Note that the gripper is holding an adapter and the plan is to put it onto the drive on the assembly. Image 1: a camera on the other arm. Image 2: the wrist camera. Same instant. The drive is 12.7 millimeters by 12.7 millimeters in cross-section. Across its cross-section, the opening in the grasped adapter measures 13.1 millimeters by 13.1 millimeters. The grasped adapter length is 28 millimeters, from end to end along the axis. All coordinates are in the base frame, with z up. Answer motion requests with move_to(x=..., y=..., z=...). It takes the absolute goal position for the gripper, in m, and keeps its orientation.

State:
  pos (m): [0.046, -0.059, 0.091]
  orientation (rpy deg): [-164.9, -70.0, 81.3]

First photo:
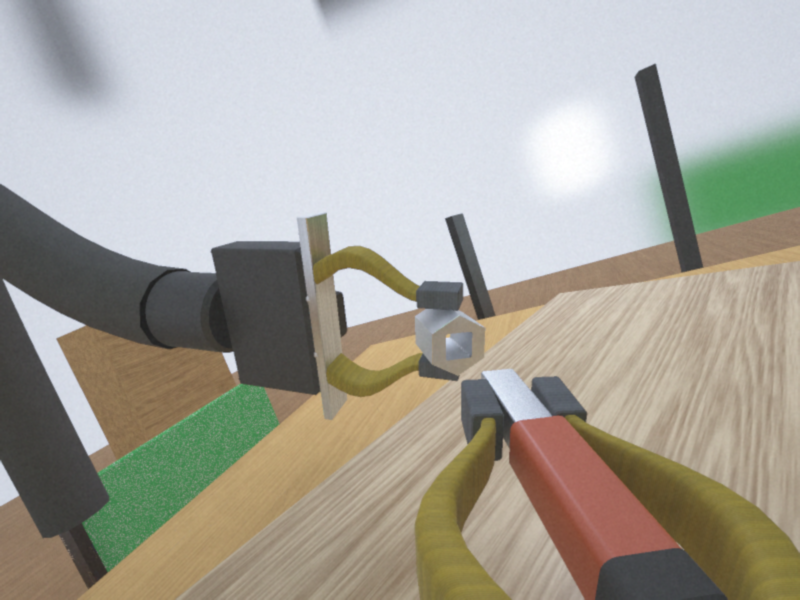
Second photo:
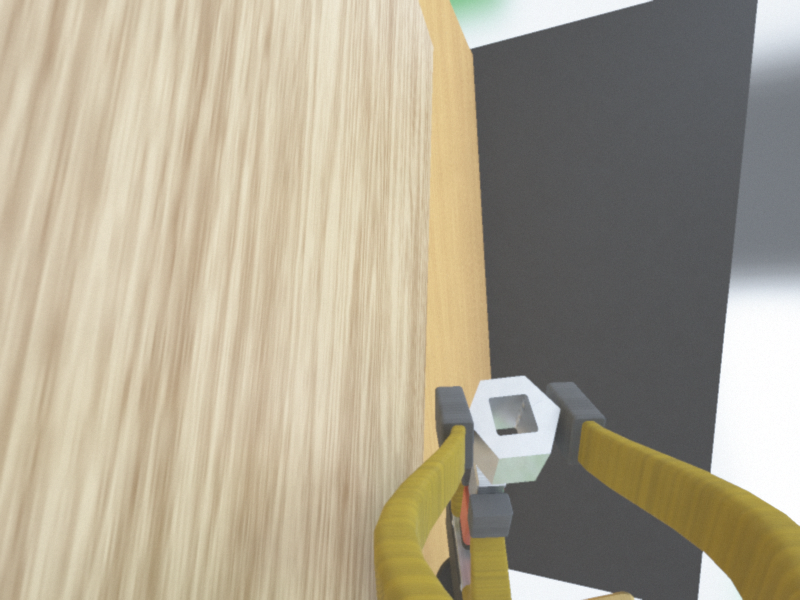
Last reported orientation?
[-164.9, -70.0, 81.3]
